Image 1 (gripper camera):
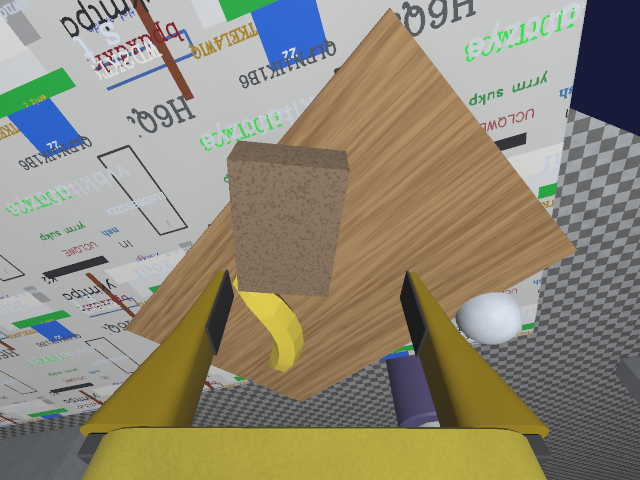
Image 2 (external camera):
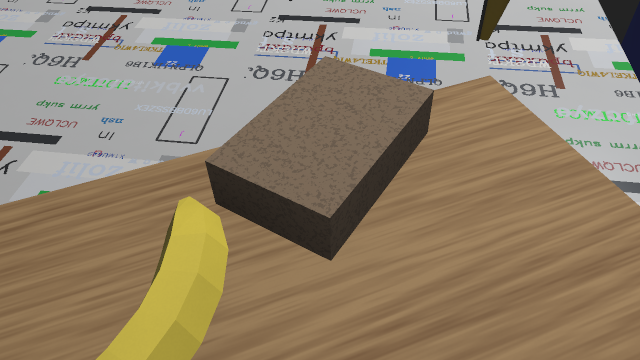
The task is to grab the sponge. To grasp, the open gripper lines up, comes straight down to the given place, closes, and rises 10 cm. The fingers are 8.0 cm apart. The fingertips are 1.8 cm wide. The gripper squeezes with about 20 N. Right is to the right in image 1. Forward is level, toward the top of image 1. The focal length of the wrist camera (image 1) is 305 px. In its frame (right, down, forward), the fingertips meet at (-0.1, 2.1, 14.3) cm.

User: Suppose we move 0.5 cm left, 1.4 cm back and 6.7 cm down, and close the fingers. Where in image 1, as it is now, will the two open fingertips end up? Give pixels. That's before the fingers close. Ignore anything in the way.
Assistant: (250, 226) and (369, 227)

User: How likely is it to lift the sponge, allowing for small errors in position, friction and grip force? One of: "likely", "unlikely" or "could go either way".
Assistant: unlikely
